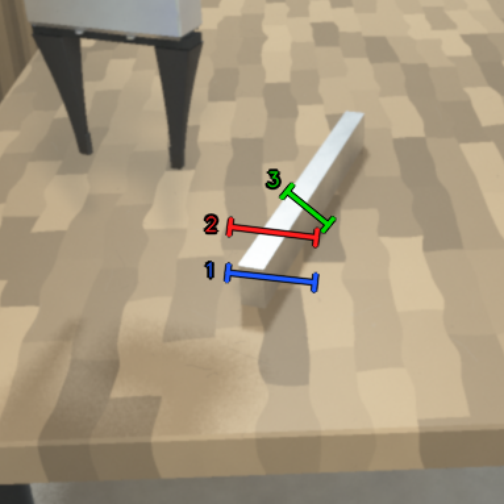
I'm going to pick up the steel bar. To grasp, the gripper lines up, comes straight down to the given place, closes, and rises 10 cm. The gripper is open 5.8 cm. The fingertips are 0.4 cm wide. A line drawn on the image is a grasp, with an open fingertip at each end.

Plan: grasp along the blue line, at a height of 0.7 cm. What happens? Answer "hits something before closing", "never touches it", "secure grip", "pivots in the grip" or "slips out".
pivots in the grip
